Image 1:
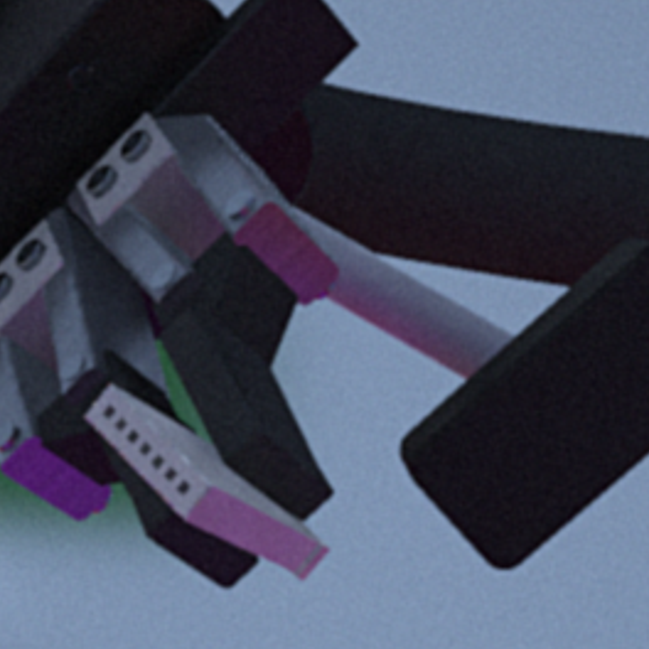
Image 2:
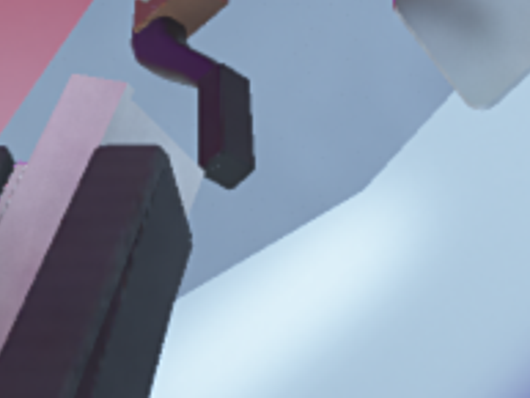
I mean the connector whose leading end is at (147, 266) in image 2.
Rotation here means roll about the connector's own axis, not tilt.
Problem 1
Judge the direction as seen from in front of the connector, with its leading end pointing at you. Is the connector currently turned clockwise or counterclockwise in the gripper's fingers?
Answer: counterclockwise
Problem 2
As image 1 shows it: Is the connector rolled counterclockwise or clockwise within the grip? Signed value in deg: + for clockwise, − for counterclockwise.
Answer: -9
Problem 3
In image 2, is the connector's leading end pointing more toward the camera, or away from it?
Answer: away
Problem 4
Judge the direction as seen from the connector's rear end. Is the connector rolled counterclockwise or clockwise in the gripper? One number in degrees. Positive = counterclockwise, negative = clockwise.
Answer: -9
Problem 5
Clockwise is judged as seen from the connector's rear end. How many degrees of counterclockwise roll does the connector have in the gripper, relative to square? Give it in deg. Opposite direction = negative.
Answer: -9
